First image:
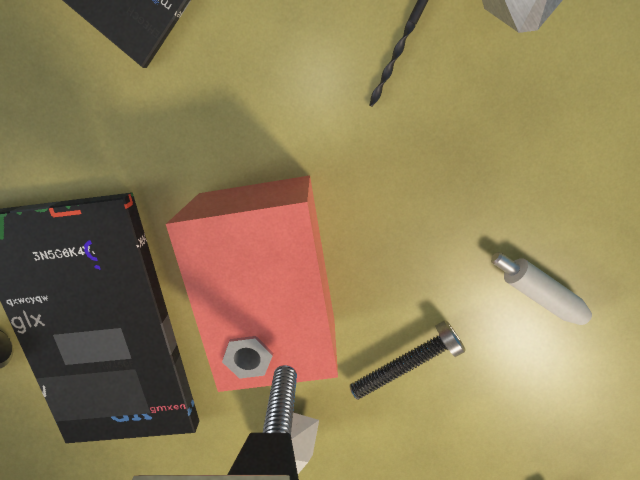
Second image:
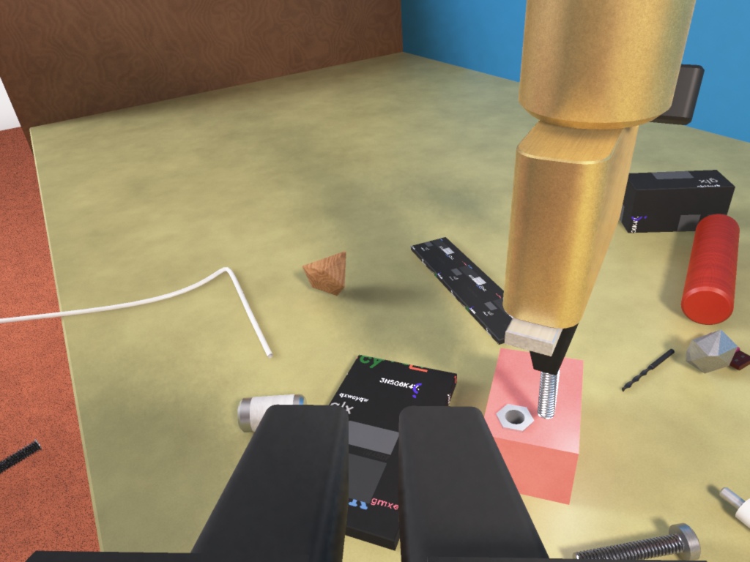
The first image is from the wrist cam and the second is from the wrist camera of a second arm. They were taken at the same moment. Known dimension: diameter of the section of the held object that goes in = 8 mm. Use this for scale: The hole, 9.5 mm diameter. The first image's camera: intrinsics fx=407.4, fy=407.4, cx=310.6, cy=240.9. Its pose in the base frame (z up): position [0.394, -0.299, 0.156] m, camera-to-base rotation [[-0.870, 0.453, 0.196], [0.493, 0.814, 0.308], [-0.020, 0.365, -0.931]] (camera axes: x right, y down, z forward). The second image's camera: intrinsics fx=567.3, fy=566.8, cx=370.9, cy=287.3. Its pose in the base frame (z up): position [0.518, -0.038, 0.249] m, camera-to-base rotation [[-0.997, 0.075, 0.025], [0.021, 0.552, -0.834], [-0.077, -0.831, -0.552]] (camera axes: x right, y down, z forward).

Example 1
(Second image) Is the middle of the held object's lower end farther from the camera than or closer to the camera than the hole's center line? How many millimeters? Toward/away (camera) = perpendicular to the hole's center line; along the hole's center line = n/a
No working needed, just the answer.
closer, 2.3 mm

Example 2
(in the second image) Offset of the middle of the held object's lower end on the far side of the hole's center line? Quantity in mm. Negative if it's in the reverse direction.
-2.3
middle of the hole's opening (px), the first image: [247, 359]
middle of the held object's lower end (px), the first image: [285, 374]
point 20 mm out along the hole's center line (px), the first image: [236, 400]
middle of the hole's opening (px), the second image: [514, 416]
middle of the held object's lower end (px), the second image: [545, 413]
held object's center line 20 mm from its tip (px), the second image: [549, 381]
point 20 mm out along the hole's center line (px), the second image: [517, 386]
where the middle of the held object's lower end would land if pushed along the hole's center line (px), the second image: [544, 425]
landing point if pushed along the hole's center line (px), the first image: [287, 358]

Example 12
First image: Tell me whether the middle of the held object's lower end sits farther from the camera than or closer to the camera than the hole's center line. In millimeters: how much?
closer, 3.1 mm

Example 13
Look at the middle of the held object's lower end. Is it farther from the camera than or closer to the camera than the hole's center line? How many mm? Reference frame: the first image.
closer, 3.1 mm

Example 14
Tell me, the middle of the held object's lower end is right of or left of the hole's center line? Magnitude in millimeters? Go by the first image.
right, 13.7 mm

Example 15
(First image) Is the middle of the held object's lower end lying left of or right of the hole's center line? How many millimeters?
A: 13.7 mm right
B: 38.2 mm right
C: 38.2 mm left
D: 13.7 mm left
A
